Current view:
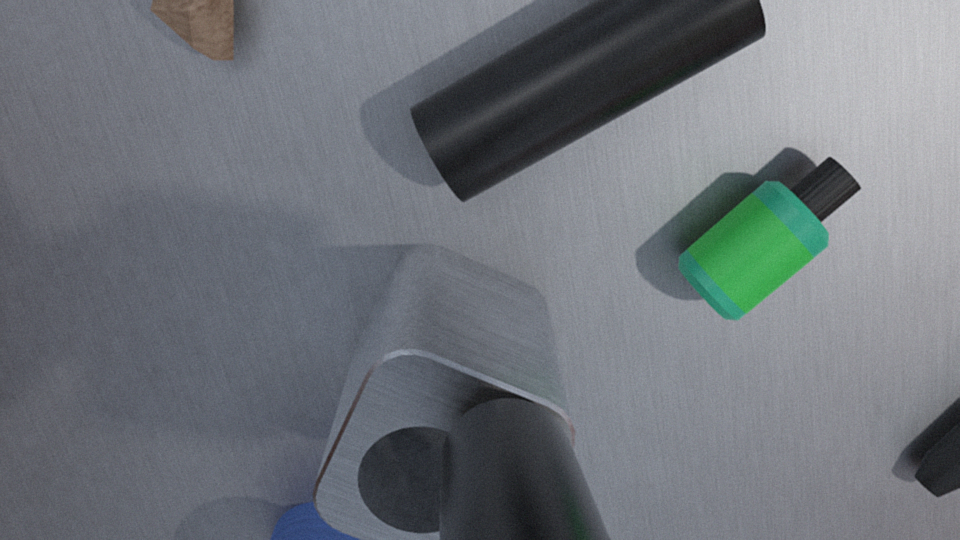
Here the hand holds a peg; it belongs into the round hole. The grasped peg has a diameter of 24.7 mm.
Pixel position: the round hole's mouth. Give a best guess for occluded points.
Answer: (421, 481)

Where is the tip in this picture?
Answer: (506, 462)

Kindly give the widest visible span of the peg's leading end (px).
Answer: 132 px

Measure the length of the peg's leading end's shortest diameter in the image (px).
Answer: 125 px

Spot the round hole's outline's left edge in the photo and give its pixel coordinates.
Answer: (357, 480)

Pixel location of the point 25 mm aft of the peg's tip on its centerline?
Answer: (518, 524)

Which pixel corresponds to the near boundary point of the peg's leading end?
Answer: (508, 398)

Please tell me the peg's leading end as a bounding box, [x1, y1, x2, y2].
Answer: [440, 398, 572, 524]

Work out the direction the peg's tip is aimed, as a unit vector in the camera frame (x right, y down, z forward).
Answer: [-0.04, -0.15, 0.99]

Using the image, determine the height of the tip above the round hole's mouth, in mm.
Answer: 5.6 mm

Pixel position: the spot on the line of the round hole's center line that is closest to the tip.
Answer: (419, 499)

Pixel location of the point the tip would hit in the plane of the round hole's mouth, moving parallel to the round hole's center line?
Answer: (505, 445)

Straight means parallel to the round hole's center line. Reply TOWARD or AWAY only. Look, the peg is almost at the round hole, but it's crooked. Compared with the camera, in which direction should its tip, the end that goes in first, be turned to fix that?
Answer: TOWARD

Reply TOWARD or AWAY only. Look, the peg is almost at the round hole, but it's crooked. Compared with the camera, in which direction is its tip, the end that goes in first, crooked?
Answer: AWAY

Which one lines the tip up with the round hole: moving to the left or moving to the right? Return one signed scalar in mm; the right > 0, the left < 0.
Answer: -16.3

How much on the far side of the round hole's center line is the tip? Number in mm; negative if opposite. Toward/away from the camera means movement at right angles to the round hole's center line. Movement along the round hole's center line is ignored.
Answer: -8.6

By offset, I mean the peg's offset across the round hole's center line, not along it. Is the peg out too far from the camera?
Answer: No

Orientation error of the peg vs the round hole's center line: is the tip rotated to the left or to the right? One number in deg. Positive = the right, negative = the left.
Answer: -1.6

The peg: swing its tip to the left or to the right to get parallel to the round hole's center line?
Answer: right
